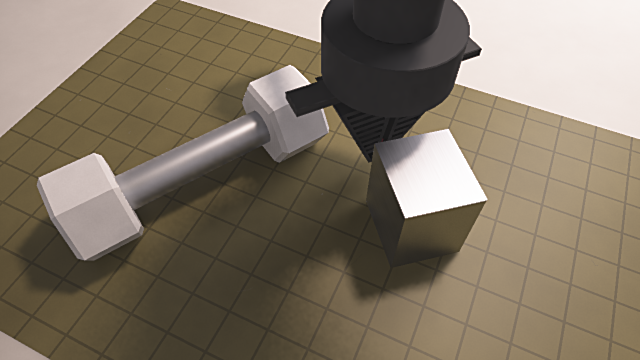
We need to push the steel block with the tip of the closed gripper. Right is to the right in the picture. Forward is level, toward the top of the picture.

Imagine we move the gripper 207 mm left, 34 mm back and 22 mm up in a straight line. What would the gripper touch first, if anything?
The dumbbell
